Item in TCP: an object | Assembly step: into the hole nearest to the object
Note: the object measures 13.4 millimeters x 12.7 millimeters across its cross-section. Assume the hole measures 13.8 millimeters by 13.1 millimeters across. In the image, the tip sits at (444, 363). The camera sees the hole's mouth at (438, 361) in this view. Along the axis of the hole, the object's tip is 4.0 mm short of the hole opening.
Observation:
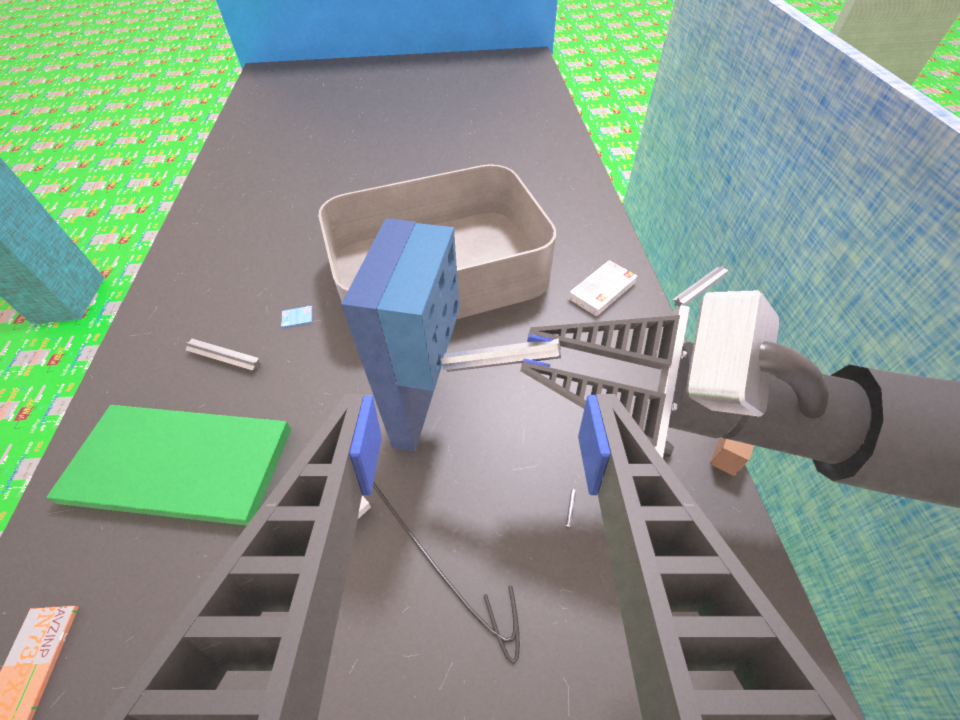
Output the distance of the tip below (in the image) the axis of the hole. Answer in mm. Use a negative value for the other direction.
0.6
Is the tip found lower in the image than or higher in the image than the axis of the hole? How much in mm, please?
0.6 mm lower
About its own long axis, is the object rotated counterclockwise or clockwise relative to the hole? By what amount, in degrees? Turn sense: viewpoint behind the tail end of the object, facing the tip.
28 degrees counterclockwise
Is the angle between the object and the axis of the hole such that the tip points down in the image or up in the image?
Down
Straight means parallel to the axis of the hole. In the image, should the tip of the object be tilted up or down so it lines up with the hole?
up
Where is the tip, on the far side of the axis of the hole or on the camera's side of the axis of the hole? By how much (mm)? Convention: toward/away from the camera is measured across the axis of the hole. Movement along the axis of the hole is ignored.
Can't tell exactly from this view: somewhere between 3.0 mm to the camera's side and 11.0 mm to the far side. A closer look or another angle would help.
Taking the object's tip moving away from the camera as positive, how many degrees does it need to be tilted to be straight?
-13°
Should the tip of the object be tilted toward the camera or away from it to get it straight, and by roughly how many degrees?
Toward the camera, 13°
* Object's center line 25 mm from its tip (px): (477, 359)
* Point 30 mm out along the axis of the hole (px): (480, 367)
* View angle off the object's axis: 66 degrees
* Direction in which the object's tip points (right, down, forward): [-0.93, 0.12, 0.34]
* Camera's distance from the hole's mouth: 33.7 cm
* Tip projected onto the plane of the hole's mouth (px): (438, 362)
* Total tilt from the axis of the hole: 20 degrees
